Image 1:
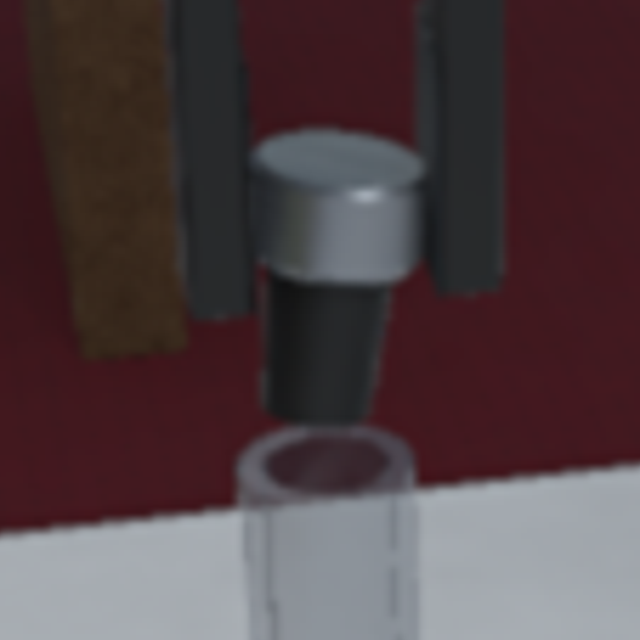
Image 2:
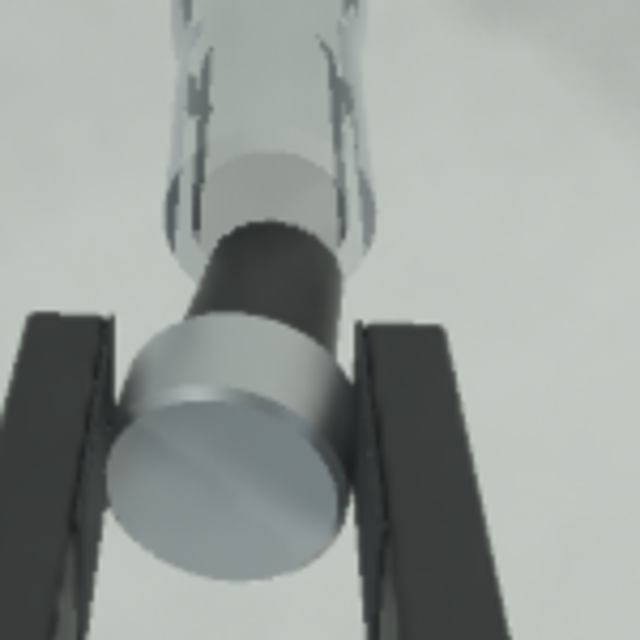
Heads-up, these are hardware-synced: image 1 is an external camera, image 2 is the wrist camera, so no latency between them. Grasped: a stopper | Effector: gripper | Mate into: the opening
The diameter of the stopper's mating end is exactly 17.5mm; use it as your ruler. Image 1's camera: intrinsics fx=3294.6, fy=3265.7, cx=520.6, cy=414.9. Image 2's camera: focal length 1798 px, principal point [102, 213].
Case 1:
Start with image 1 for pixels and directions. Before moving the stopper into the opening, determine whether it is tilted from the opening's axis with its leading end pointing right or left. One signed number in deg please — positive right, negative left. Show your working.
Leading end at [315, 407]
30 mm back along its center line: [336, 210]
If it were straight, that would be at [305, 213]
The difference has a component of 31.0 px right
At about 7.32 px/mm, that's 31.0 / 7.32 = 4.2 mm
Its tail end leans asin(4.2 / 30) = 8° that way, so its leading end points left
Final answer: -8
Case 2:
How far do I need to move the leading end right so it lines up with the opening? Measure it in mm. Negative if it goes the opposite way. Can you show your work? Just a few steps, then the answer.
Leading end at [315, 407], opening at [326, 463]
Gap along the axis ≈ 7.5 mm
Pushed straight in, it lands at [317, 454]
Its miss has a component of 7.9 px left
Scale that way ≈ 7.09 px/mm
Offset = 7.9 / 7.09 = 1.1 mm
Final answer: 1.1
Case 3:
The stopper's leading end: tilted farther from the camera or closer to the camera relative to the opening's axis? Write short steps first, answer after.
If it were straight, the stopper would be seen about 63° from end-on
It's seen about 66° from end-on
Its tail end leans 66 - 63 = 3° farther from the camera, so its leading end points closer to the camera
Final answer: closer
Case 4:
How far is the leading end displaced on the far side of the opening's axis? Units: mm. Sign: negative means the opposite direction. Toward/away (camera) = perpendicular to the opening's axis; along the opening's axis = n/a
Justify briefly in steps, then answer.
Image 1: leading end at [315, 407], opening at [326, 463]
Image 2: leading end at [275, 278], opening at [269, 219]
Let g be the gap along the axis, d the offset away from image 1's camera, and s the offset to the right in image 1
s ≈ -1.1 mm
In image 1 it looks 8.1 mm out along the axis: 0.89 g + 0.46 d = 8.1
In image 2 it looks 6.6 mm out along the axis: 0.51 g + 0.85 d - 0.13 s = 6.6
Solving: g = 7.5 mm, d = 3.1 mm
Final answer: 3.1
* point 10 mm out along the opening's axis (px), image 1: [323, 400]
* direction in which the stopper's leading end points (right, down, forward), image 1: [-0.12, 0.91, 0.40]
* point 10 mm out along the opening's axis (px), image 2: [269, 265]
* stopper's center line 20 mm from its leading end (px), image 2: [247, 385]
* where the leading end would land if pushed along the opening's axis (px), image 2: [274, 243]
